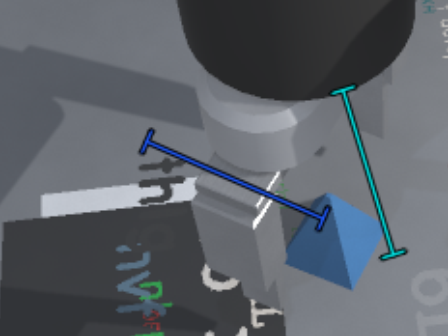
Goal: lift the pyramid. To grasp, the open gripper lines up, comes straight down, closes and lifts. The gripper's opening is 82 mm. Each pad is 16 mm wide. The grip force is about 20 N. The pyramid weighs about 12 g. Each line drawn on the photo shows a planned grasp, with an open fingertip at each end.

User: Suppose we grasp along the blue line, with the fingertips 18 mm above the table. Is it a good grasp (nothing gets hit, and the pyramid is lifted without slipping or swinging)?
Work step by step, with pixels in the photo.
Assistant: Open fingertips: (146, 141) and (323, 218)
Way in: a finger hits the pyramid at (325, 196).
Answer: No
